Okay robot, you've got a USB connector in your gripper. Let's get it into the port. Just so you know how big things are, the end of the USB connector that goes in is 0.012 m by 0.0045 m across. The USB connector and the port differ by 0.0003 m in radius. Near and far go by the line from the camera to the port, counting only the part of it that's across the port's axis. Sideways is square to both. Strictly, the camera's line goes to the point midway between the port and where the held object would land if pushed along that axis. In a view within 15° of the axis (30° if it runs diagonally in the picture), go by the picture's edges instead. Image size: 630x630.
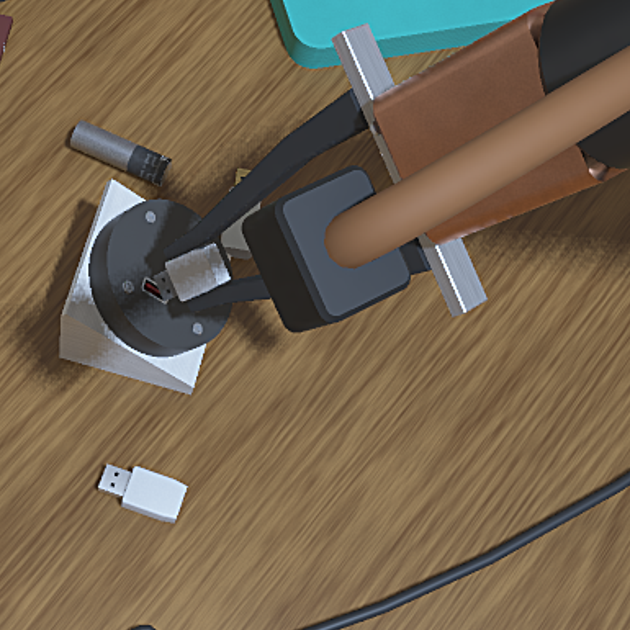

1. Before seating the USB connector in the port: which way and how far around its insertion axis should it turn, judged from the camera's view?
counterclockwise 41°
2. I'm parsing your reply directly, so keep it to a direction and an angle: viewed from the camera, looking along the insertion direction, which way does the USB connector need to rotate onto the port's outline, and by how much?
counterclockwise 41°
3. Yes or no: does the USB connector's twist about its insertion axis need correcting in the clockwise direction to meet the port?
No
